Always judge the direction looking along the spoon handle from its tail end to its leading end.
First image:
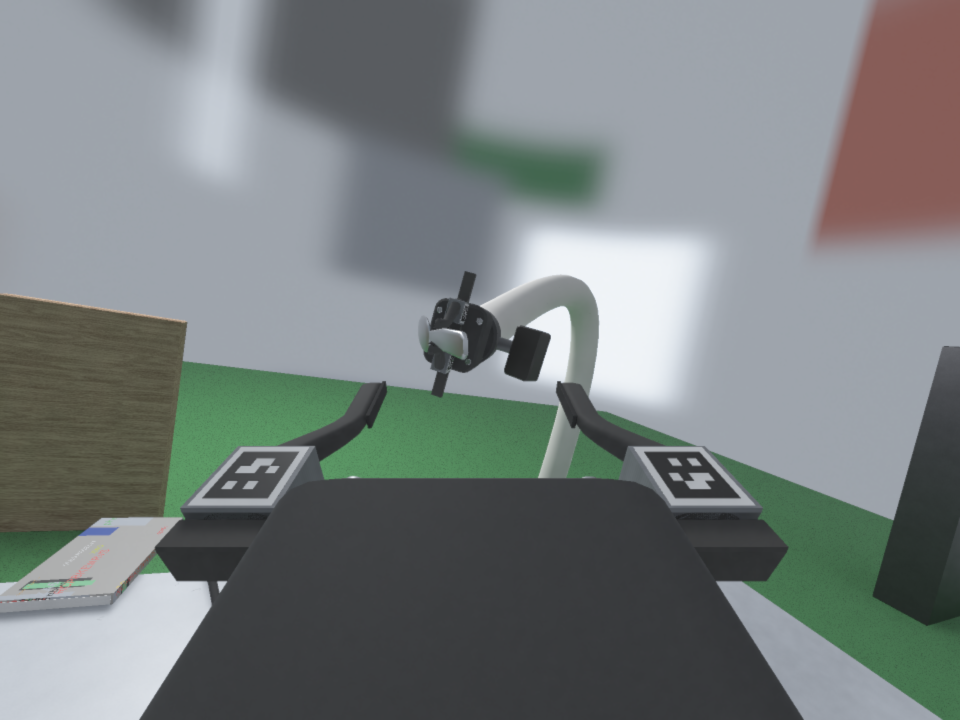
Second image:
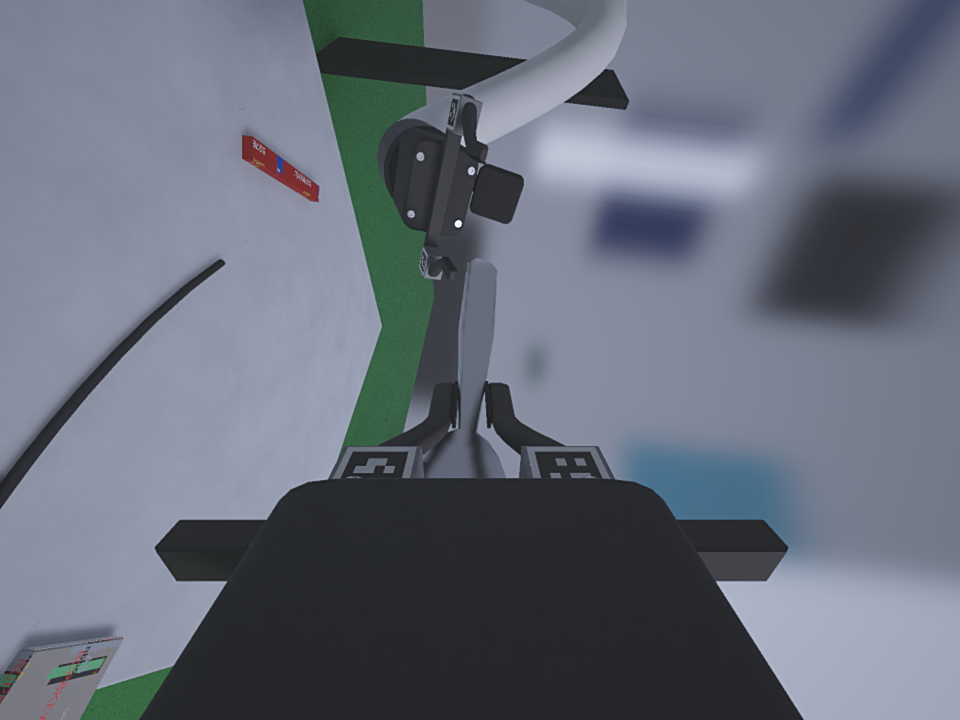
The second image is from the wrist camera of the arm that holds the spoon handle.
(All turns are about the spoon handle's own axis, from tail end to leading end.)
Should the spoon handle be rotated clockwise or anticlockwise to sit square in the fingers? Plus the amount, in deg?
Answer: 17.3° anticlockwise
